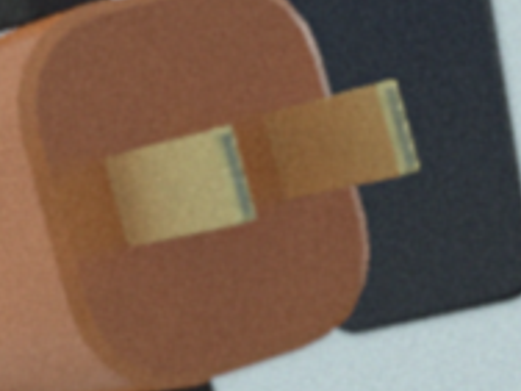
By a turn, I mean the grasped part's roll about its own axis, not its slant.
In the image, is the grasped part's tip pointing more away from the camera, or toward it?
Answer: toward
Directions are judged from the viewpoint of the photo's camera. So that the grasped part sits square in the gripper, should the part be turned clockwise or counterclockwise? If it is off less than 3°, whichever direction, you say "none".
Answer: none
